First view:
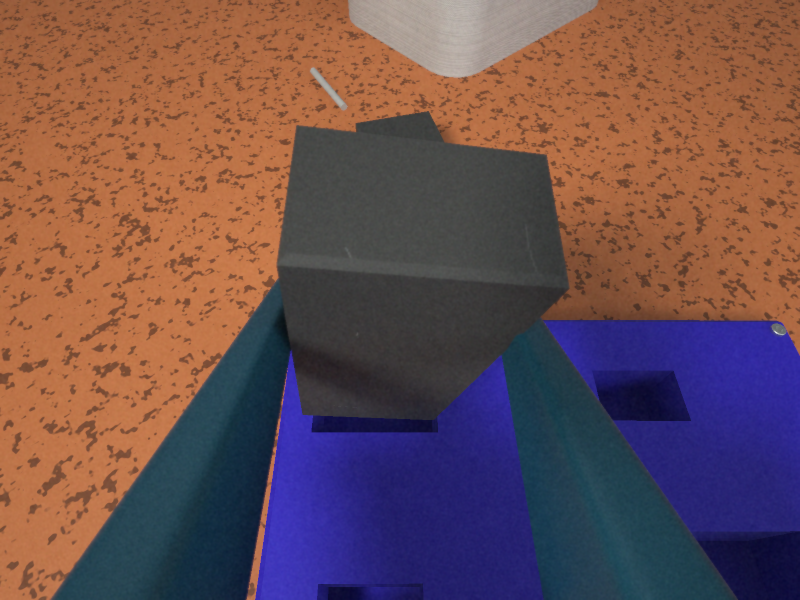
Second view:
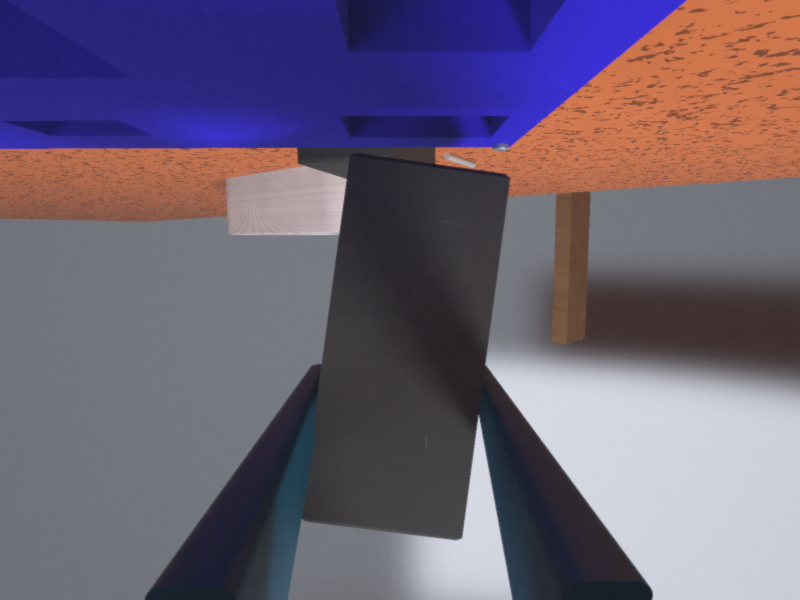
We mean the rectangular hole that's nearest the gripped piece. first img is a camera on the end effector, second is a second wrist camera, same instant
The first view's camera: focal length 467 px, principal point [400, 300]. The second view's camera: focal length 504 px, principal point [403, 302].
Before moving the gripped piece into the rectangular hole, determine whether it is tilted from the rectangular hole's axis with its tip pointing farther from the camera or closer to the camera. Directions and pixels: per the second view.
farther
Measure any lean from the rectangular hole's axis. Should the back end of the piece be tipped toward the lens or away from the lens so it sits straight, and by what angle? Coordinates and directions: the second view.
Away from the lens, 8°
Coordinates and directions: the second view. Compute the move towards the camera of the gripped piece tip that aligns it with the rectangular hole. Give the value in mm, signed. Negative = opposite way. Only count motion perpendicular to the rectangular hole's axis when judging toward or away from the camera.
0.2
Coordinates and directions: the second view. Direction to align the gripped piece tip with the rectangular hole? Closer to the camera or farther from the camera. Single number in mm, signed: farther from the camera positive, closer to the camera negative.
-0.2
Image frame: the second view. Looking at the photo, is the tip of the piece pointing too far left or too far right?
It's pointing too far right.
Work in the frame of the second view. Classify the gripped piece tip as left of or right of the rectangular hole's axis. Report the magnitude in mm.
right, 1.3 mm
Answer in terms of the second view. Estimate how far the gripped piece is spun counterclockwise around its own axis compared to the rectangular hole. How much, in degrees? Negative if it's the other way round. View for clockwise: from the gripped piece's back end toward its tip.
0
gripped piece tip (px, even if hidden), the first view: [370, 379]
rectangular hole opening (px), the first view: [375, 394]
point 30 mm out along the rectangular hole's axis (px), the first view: [372, 353]
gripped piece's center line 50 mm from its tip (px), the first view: [391, 314]
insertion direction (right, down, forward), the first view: [-0.01, 0.55, 0.84]
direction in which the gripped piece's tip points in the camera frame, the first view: [-0.15, 0.43, 0.89]
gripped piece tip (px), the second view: [427, 174]
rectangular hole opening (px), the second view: [422, 127]
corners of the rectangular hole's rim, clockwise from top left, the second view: [339, 116], [510, 115], [490, 137], [349, 137]
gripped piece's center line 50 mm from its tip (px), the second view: [402, 362]
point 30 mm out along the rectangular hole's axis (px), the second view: [422, 243]
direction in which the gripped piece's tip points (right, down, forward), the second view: [0.13, -0.99, 0.01]
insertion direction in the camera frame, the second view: [-0.01, -0.99, -0.12]
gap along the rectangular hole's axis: 11.9 mm
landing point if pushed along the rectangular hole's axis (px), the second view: [427, 127]
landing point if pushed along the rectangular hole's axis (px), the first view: [371, 394]
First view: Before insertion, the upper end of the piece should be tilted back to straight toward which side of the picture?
Left
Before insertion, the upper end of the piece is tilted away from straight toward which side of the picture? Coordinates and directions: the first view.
Right
